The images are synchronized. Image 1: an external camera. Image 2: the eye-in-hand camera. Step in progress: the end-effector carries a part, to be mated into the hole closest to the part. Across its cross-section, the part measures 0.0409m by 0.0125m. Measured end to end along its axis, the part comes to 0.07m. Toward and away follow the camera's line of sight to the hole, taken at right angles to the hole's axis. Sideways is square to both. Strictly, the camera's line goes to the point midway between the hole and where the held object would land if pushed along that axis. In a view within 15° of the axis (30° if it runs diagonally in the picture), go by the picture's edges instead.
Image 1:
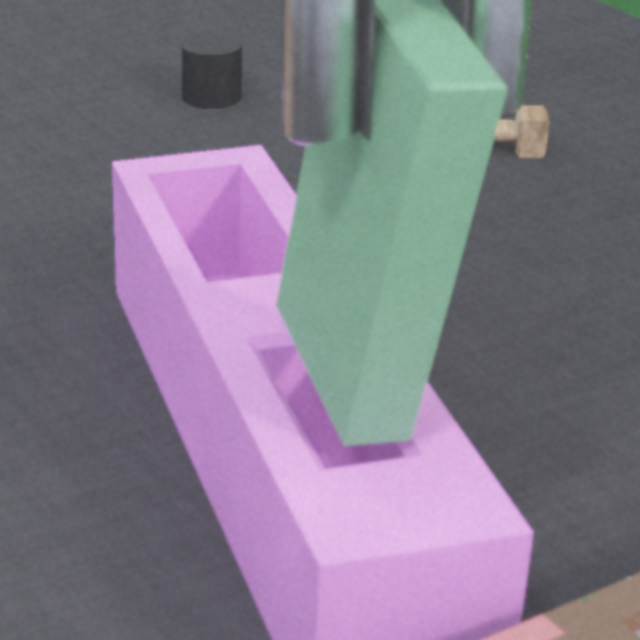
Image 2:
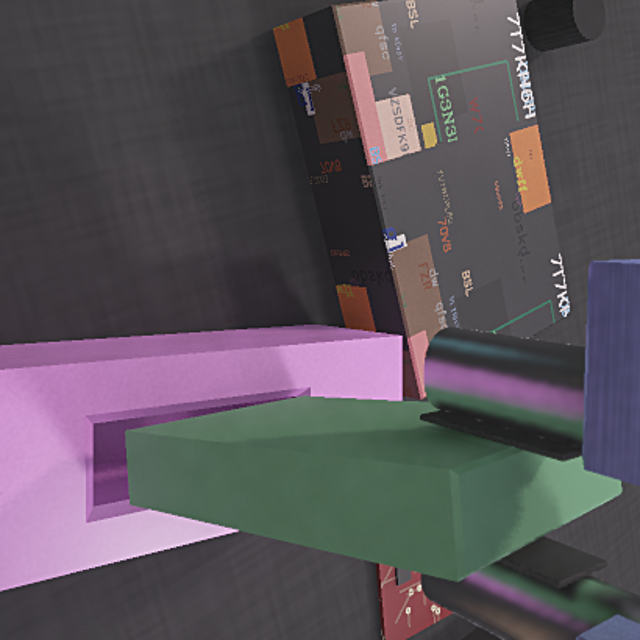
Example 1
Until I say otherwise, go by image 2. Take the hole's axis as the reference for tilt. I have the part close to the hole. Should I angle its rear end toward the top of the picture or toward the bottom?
Bottom
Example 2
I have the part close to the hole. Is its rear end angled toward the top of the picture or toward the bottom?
Top
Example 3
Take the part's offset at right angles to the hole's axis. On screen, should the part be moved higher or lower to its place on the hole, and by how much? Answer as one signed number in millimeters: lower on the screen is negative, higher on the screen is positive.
-1.7 mm
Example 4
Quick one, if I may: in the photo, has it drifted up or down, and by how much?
Up, 1.7 mm
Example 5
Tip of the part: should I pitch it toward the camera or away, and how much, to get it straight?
Away, 5°
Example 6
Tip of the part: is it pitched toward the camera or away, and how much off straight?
Toward, 5°
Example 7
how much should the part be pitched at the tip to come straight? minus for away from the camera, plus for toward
-5°
